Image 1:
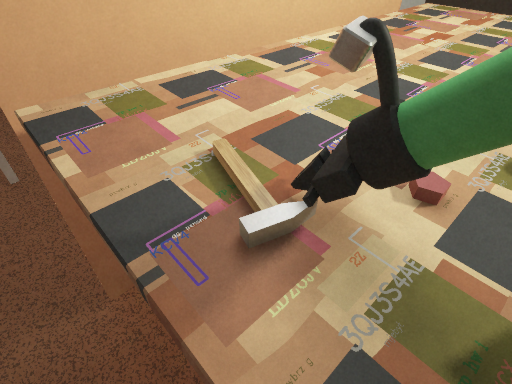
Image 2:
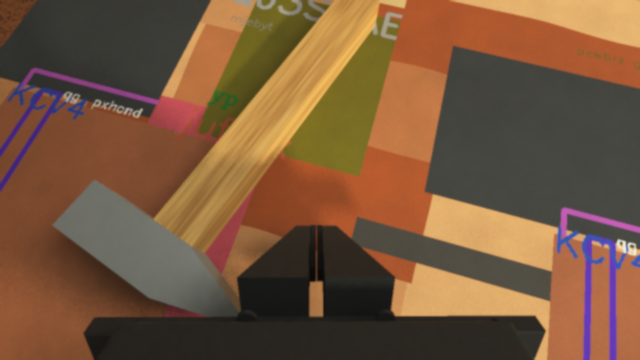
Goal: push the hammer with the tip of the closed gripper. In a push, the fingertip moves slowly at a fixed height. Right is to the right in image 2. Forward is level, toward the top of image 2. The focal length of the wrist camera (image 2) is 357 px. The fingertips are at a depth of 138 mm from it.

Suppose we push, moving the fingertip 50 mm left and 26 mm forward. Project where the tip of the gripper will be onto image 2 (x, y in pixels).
(195, 168)

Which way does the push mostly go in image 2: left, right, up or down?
left

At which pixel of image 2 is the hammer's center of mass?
(169, 236)

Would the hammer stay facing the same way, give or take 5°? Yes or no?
No
